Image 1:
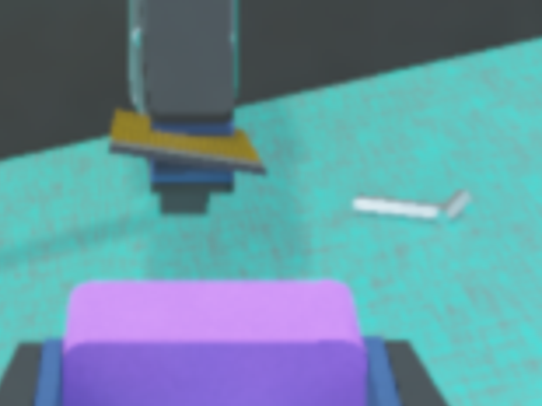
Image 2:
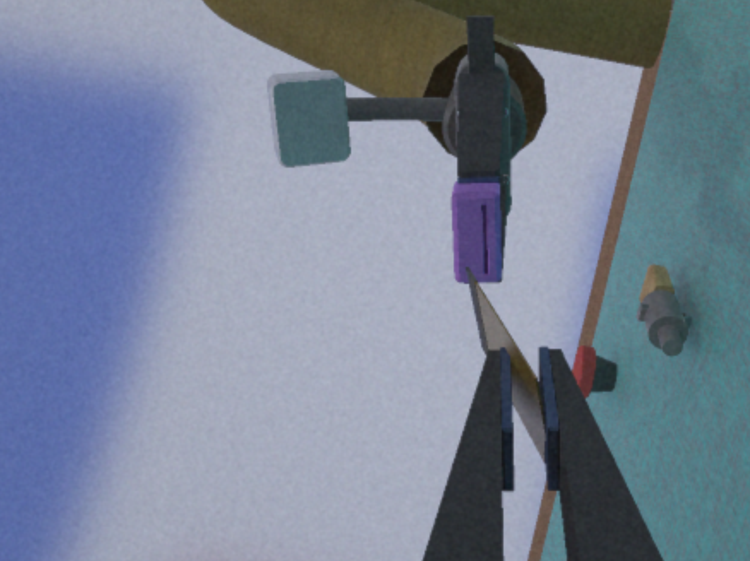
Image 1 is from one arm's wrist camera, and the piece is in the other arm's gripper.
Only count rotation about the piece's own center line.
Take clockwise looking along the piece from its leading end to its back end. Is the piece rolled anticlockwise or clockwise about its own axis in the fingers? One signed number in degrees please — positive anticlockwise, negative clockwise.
-8.9
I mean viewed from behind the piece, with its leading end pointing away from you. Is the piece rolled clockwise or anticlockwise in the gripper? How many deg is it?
Anticlockwise, 8.9°
